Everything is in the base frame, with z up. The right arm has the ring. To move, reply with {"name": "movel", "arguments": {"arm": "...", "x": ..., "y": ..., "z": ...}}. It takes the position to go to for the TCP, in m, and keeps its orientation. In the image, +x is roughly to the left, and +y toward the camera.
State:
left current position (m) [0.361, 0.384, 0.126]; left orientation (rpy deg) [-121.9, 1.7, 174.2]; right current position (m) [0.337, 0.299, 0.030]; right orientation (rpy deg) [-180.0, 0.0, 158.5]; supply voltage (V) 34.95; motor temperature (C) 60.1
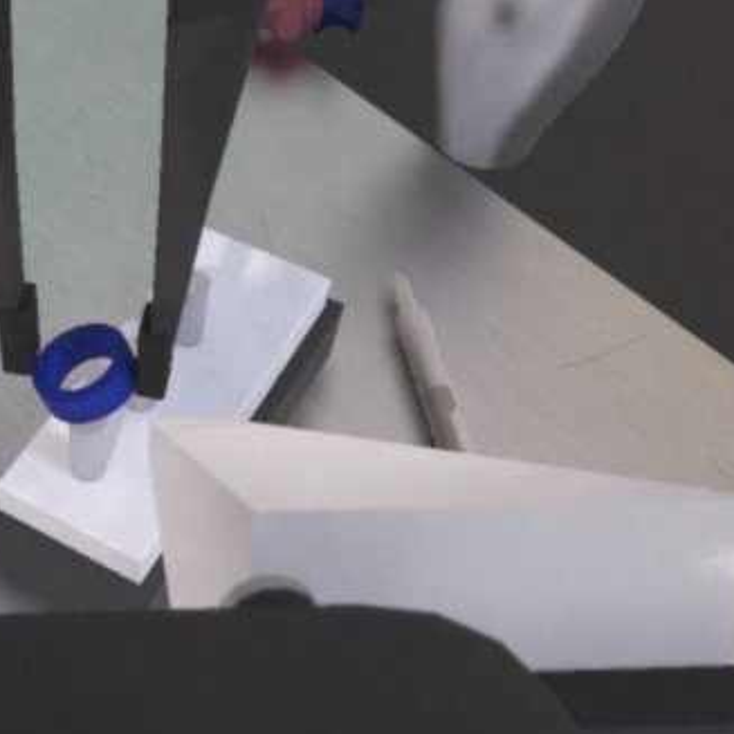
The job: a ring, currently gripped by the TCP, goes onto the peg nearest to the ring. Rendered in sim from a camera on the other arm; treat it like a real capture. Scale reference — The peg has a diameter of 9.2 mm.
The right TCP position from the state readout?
[0.337, 0.299, 0.030]
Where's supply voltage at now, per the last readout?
34.95 V
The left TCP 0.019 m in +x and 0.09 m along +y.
{"name": "movel", "arguments": {"arm": "left", "x": 0.380, "y": 0.474, "z": 0.126}}
